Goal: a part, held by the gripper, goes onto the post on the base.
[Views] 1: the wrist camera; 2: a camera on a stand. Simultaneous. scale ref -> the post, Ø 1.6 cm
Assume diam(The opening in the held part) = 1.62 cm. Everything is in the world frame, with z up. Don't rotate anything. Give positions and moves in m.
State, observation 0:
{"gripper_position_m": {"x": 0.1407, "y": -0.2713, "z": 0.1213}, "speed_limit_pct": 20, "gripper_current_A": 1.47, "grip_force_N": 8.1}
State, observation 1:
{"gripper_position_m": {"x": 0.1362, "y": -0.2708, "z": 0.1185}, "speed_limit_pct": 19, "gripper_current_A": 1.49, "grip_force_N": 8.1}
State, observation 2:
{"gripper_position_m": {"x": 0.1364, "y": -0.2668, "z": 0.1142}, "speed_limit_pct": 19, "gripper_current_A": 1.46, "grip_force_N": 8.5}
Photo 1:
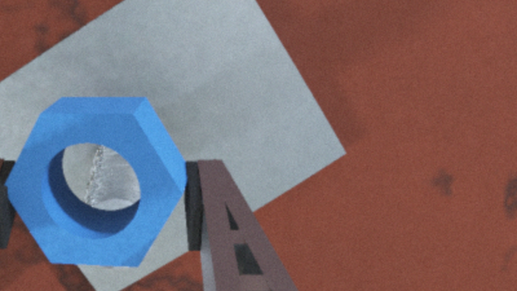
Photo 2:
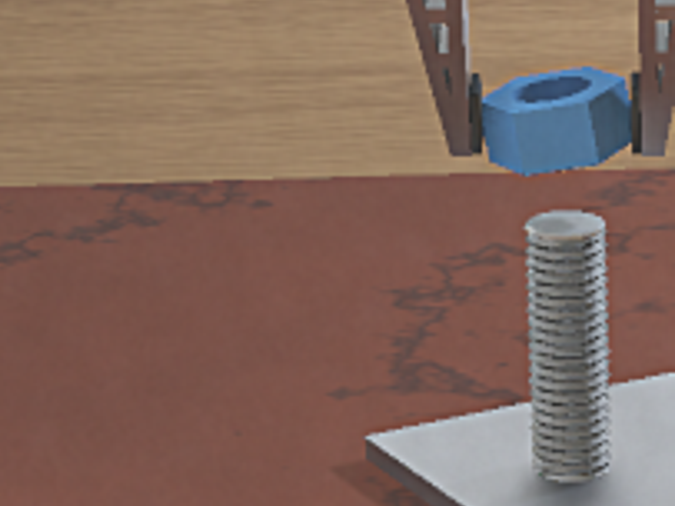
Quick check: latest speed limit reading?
19%
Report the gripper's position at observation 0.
{"x": 0.1407, "y": -0.2713, "z": 0.1213}
